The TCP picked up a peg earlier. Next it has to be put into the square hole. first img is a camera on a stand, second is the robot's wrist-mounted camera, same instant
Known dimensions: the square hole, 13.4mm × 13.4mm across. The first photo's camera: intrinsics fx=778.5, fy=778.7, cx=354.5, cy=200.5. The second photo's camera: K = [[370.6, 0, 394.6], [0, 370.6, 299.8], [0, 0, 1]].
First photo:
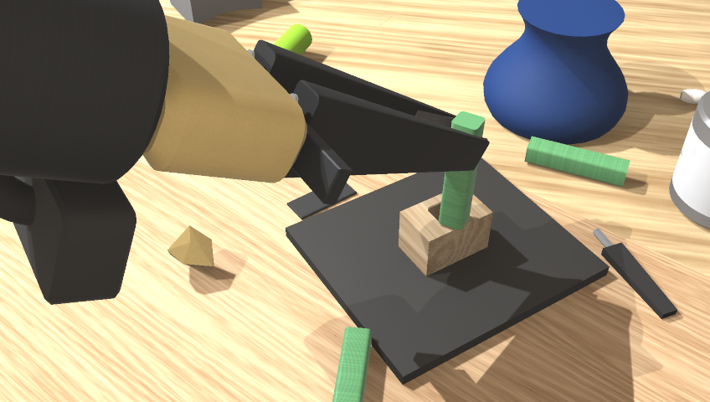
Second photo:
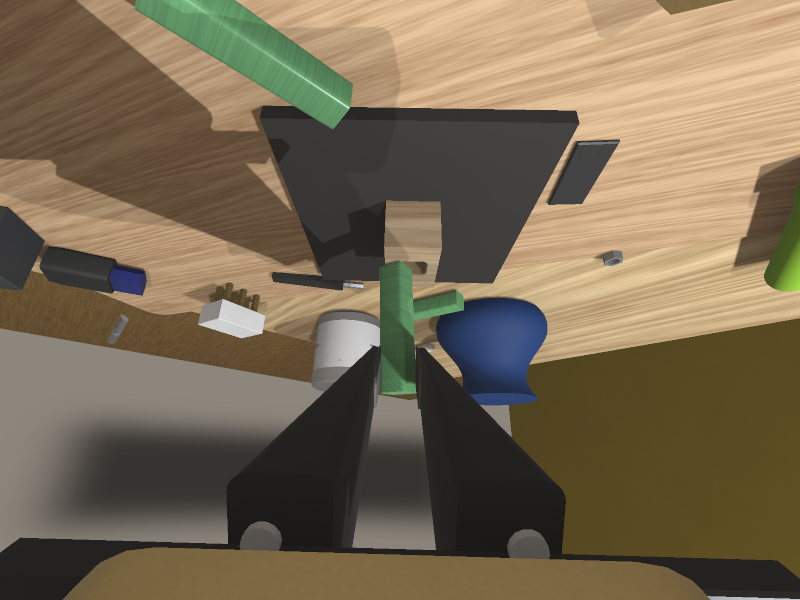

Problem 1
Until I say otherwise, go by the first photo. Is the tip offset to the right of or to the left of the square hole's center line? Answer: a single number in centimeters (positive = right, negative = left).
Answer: 0.5

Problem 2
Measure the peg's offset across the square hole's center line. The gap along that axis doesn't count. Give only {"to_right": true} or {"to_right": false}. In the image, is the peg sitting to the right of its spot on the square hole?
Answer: {"to_right": true}

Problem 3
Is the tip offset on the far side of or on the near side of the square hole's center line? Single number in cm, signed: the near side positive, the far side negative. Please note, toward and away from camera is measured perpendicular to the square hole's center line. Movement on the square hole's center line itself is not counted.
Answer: 0.6

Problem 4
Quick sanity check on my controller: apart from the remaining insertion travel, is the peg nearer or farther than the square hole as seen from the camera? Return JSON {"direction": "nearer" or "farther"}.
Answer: {"direction": "nearer"}

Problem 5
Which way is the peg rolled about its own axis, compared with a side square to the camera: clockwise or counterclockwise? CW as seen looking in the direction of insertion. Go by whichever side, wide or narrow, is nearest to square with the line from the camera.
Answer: Clockwise

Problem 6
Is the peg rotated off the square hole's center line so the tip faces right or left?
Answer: Left

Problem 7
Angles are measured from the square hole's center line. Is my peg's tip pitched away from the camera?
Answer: No.

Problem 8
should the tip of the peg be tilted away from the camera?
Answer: yes

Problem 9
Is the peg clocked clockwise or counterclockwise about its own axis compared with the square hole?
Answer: Counterclockwise

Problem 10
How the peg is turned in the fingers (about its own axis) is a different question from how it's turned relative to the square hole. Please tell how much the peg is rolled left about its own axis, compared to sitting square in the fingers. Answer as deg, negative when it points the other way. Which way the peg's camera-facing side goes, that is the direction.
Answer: -28.9
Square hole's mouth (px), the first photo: [445, 211]
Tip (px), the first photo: [453, 220]
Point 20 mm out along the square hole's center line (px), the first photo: [448, 182]
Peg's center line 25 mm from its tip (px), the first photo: [459, 180]
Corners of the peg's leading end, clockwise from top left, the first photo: [447, 209], [470, 217], [460, 231], [437, 222]
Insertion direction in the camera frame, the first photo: [0.01, 0.74, 0.67]
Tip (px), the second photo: [395, 269]
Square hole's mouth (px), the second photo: [412, 268]
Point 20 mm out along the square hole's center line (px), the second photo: [412, 306]
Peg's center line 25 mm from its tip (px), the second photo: [397, 318]
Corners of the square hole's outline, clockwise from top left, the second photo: [398, 261], [427, 262], [425, 275], [398, 274]
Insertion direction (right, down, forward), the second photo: [0.02, -0.92, 0.40]
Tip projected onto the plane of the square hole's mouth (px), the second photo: [395, 267]
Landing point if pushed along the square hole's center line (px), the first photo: [453, 221]
